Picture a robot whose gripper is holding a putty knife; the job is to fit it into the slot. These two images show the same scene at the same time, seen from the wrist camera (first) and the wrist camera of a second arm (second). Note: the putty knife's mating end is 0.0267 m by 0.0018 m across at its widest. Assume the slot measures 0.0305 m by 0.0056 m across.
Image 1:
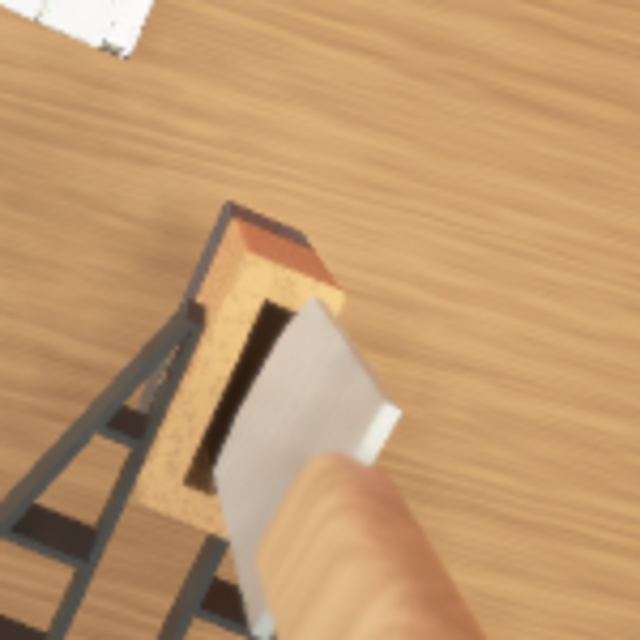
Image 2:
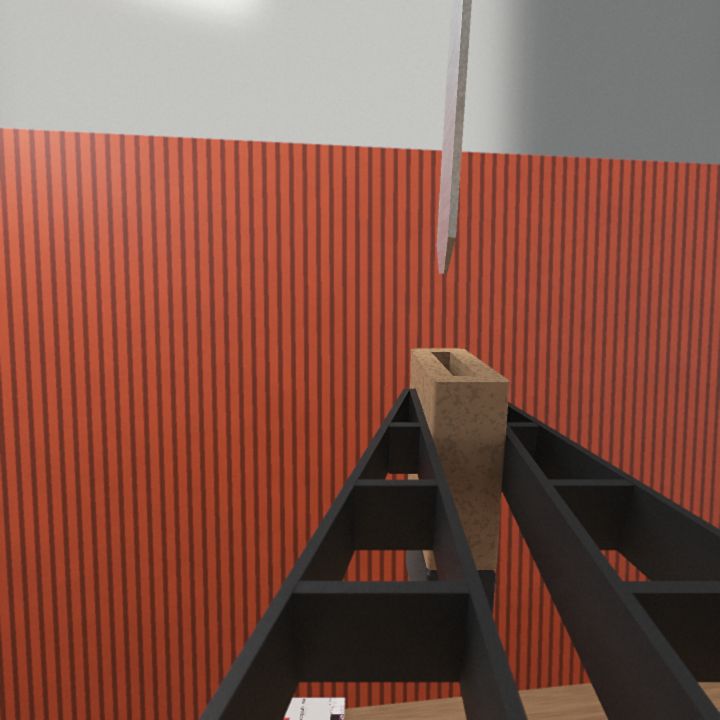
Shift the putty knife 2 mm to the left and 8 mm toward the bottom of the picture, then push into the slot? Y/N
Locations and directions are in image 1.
No. Turn the putty knife 5° anticlockwise, as seen from its tail end. Then make that move, and guide it straight in.
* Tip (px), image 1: (262,375)
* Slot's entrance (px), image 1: (239,400)
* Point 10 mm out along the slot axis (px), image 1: (242,414)
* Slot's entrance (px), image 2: (451,362)
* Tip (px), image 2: (443,273)
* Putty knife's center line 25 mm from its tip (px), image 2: (449,172)
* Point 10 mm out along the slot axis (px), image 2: (453,322)
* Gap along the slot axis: 22 mm
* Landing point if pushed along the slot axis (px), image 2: (440,356)
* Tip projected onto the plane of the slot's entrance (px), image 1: (253,345)
